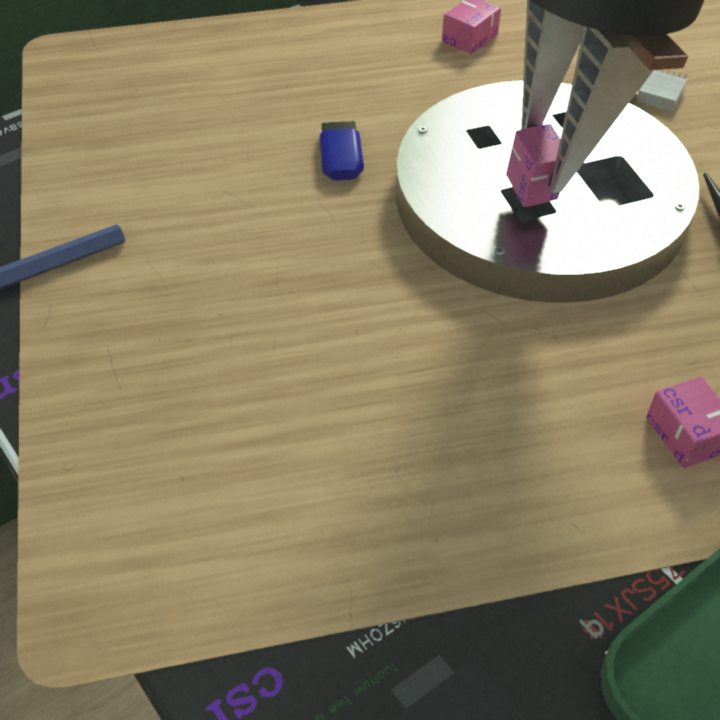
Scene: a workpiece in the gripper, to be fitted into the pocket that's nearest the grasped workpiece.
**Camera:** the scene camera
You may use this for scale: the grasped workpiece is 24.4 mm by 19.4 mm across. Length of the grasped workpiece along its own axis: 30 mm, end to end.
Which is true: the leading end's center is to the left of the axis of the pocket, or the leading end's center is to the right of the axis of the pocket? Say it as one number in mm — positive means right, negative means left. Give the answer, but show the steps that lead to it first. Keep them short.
Leading end at (531, 186), pocket at (528, 201)
Gap along the axis ≈ 10.3 mm
Pushed straight in, it lands at (528, 202)
Its miss has a component of 0.8 px right
Scale that way ≈ 1.97 px/mm
Offset = 0.8 / 1.97 = 0.4 mm
Answer: 0.4

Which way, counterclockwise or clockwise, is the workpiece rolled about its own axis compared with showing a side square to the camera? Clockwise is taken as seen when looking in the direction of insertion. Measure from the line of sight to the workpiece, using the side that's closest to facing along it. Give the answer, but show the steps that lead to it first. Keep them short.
Across its leading end, its midline runs from (514, 190) to (549, 182)
Square to the camera, that would run from (512, 182) to (550, 191)
So it's rolled about 35° counterclockwise
Answer: Counterclockwise

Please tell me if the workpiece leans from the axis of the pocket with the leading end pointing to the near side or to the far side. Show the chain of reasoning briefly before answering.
Leading end at (531, 186)
20 mm back along its center line: (539, 157)
If it were straight, that would be at (537, 154)
The difference has a component of 2.7 px to the near side
At about 1.28 px/mm, that's 2.7 / 1.28 = 2.1 mm
Its back end leans asin(2.1 / 20) = 6° that way, so its leading end points to the far side
Answer: Far side

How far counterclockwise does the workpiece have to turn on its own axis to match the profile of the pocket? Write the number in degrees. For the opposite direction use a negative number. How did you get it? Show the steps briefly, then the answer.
Across its leading end, its midline runs from (514, 190) to (549, 182)
Matched to the pocket, that would run from (514, 190) to (549, 182)
So it's rolled about 0°
Answer: 0

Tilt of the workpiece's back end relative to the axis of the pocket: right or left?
Right

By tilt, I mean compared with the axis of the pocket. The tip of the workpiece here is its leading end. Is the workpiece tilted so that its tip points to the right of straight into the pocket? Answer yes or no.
no
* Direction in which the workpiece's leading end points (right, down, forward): [-0.04, 0.55, 0.84]
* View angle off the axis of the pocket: 50°
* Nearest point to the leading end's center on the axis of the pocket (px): (531, 185)
